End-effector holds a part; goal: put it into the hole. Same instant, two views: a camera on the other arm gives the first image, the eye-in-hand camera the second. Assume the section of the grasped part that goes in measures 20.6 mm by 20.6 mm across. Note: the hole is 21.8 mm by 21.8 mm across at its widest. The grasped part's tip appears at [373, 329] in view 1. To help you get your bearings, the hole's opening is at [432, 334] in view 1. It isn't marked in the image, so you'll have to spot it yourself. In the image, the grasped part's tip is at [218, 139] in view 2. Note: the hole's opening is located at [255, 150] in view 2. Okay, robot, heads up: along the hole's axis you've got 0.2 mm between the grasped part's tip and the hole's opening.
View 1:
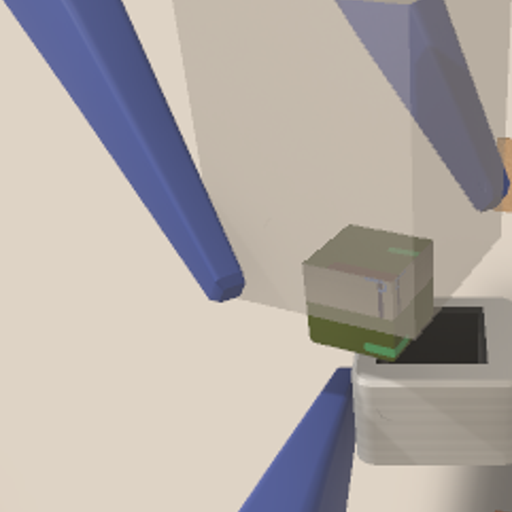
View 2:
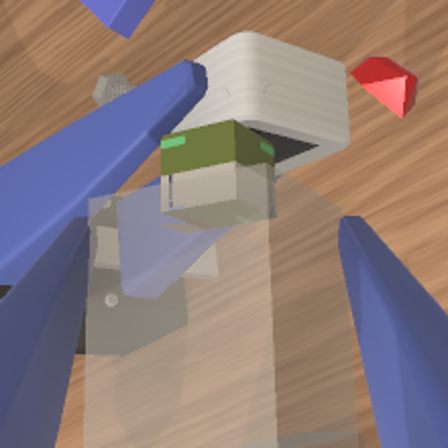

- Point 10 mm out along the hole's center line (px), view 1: [432, 295]
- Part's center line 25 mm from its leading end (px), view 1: [368, 228]
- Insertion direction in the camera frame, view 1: [0.00, 0.83, 0.56]
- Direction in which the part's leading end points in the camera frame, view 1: [0.00, 0.83, 0.56]
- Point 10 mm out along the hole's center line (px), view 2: [256, 186]
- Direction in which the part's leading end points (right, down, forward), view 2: [-0.02, -0.96, 0.27]
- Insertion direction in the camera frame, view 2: [-0.02, -0.96, 0.27]
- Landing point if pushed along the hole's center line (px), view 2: [218, 138]
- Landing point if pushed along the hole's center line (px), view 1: [373, 330]
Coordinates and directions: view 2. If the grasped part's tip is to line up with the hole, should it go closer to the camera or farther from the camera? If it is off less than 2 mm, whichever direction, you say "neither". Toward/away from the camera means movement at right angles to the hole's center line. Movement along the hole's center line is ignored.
Farther
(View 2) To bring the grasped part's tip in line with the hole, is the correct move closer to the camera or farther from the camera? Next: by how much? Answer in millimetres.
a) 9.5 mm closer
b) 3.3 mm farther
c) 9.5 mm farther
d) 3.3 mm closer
c
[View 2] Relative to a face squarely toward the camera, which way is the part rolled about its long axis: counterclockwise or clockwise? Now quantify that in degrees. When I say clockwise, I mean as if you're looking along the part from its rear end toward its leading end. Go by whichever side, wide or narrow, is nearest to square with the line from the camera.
30° counterclockwise
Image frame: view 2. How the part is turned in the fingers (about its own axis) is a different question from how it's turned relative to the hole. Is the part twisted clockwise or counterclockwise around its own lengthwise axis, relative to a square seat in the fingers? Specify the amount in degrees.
30° counterclockwise
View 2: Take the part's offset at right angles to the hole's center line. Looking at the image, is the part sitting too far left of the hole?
Yes
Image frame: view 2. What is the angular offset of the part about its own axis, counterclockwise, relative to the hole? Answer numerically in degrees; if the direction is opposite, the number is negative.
-23
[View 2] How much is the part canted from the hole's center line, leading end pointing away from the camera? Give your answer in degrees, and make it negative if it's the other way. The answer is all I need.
0
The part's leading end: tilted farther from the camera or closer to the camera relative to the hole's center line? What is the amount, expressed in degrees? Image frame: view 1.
0°
